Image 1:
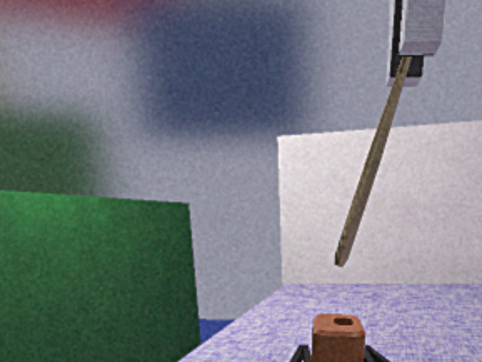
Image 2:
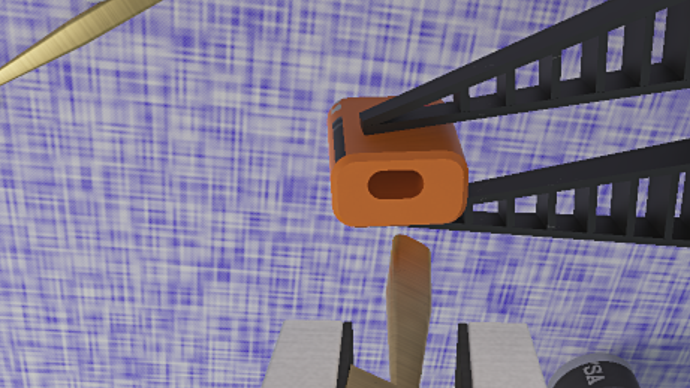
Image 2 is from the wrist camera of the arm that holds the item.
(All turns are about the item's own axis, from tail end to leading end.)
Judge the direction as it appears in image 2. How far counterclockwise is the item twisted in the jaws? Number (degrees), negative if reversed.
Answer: -26
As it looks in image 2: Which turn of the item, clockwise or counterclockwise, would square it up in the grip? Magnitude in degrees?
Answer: 26 deg counterclockwise
